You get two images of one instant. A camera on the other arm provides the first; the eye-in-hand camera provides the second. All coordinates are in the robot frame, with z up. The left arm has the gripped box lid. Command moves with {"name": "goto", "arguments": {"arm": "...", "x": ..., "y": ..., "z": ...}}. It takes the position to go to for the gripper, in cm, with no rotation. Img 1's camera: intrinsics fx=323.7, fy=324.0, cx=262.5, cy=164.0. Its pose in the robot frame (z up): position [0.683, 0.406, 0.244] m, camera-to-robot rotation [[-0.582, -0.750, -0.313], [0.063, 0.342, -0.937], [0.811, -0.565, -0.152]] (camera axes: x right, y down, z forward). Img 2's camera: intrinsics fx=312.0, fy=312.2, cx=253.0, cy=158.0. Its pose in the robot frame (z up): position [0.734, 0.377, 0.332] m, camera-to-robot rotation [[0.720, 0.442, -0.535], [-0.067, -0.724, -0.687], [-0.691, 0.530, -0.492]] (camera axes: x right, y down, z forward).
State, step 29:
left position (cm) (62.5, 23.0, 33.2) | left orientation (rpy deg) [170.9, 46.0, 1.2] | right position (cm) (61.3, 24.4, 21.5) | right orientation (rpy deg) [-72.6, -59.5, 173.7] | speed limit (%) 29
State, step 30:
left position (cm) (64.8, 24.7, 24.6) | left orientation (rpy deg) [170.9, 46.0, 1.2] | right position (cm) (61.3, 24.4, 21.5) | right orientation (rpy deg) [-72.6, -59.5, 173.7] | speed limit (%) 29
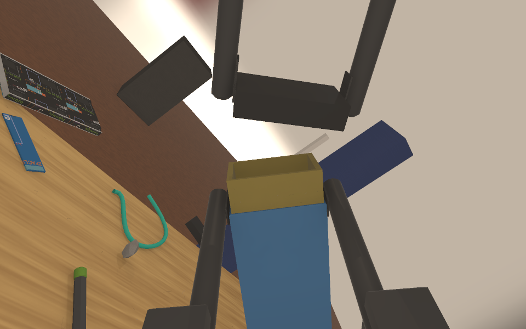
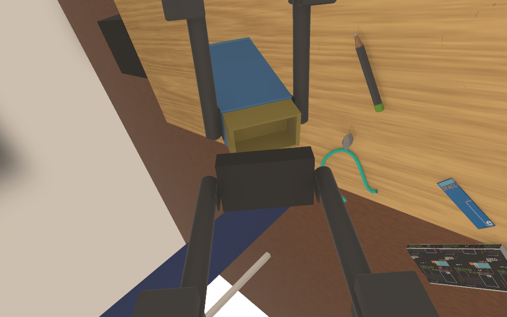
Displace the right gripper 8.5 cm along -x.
{"name": "goto", "arguments": {"arm": "right", "x": 52.8, "y": 24.4, "z": 21.5}}
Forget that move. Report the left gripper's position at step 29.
(62.5, 23.0, 33.2)
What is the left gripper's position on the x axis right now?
64.8 cm
